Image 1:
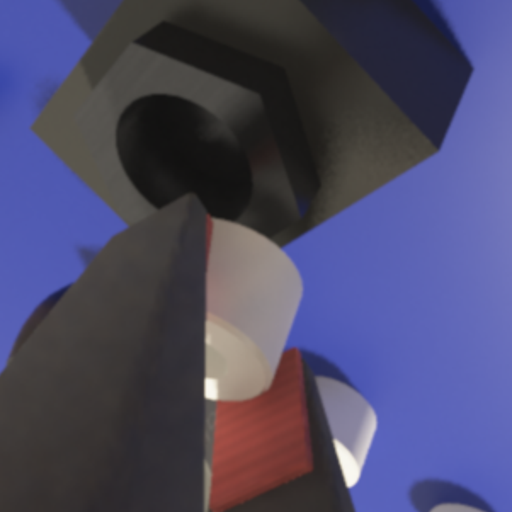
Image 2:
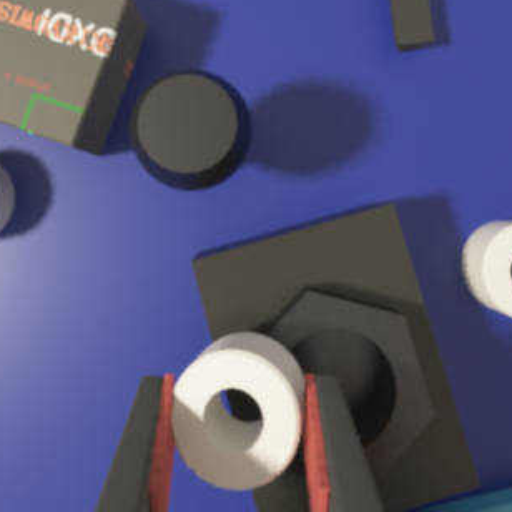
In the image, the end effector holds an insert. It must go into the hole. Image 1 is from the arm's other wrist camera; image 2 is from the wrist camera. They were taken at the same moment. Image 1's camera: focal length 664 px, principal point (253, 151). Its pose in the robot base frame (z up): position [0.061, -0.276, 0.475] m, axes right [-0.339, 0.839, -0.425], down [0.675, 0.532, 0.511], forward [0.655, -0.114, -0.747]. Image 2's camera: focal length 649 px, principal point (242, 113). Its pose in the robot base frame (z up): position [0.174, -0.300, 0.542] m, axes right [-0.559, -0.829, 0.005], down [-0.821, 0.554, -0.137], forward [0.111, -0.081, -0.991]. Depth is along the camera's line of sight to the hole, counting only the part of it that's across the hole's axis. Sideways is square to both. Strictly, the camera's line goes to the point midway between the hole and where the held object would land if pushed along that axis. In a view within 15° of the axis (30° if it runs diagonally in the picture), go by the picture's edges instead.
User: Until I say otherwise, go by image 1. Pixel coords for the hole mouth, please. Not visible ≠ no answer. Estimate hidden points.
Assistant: (181, 164)
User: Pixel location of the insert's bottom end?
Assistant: (231, 270)
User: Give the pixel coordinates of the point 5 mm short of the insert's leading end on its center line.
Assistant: (219, 296)
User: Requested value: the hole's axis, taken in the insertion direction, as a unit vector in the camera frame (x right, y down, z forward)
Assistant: [0.43, -0.51, 0.75]
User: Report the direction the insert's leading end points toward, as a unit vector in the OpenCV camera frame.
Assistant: [0.33, -0.64, 0.69]
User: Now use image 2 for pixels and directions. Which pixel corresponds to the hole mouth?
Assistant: (337, 389)
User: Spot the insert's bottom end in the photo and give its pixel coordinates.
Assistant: (247, 393)
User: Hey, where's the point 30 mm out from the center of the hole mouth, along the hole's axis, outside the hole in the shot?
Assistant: (366, 445)
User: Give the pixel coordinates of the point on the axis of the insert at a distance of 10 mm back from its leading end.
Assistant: (238, 410)
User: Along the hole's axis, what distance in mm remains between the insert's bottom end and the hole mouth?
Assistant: 3.5 mm
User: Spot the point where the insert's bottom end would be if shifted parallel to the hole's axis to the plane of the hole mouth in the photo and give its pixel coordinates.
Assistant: (247, 388)
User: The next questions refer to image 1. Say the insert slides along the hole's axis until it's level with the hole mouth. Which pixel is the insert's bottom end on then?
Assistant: (241, 256)
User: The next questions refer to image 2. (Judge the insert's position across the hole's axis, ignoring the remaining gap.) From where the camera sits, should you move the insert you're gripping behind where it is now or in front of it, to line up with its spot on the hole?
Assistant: Behind
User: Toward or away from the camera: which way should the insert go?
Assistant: Away from the camera
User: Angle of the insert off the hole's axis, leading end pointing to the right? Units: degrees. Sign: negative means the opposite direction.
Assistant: 10
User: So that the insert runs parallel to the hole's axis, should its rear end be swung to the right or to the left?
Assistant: right
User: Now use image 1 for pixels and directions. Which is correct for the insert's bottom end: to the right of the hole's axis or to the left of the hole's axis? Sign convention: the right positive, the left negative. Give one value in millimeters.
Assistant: 16.1
